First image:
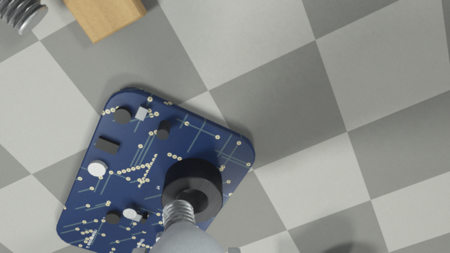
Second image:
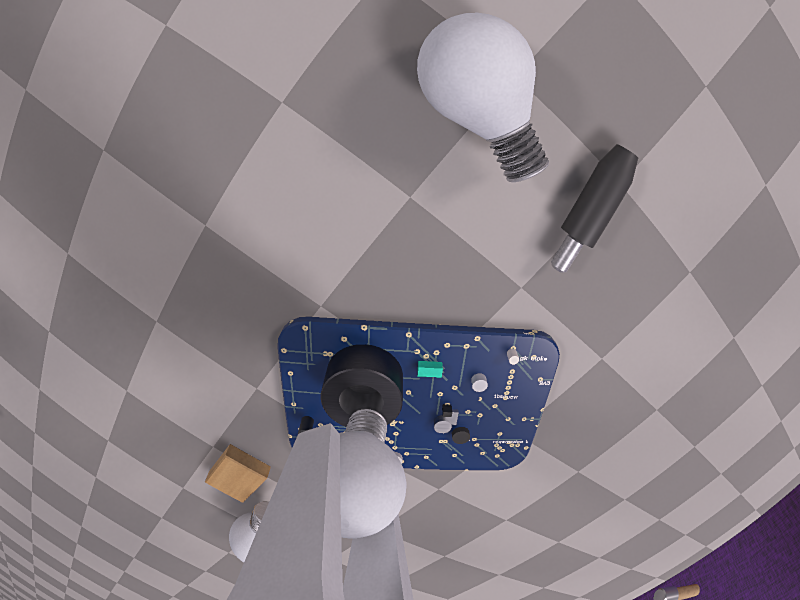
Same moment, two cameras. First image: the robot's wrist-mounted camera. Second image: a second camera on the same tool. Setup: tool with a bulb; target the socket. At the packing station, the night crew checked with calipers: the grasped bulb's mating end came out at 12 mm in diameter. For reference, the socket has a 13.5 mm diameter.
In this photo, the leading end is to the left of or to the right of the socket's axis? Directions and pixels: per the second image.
right

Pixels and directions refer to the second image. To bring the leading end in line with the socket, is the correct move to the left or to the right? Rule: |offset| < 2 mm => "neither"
left

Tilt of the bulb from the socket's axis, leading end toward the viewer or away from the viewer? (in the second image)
away

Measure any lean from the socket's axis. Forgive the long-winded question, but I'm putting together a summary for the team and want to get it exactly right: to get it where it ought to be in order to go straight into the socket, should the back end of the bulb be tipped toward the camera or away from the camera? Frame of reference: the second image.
Away

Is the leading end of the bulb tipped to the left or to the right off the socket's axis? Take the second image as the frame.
right

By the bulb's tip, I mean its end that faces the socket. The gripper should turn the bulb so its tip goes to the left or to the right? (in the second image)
So the tip goes to the left.

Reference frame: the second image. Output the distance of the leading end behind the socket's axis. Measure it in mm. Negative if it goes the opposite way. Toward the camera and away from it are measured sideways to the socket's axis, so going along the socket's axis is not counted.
4.6

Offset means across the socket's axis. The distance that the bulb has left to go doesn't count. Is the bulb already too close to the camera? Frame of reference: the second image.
No
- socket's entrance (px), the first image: (192, 201)
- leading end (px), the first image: (177, 210)
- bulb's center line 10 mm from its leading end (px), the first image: (180, 230)
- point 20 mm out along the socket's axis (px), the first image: (189, 242)
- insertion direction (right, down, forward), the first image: [-0.04, -0.50, 0.87]
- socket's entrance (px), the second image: (361, 402)
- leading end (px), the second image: (368, 424)
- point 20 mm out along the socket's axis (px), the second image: (354, 450)
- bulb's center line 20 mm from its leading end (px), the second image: (356, 466)
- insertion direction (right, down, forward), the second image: [0.02, -0.46, 0.89]
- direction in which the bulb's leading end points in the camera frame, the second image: [0.09, -0.30, 0.95]
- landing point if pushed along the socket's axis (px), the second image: (369, 414)
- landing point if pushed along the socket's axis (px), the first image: (178, 202)
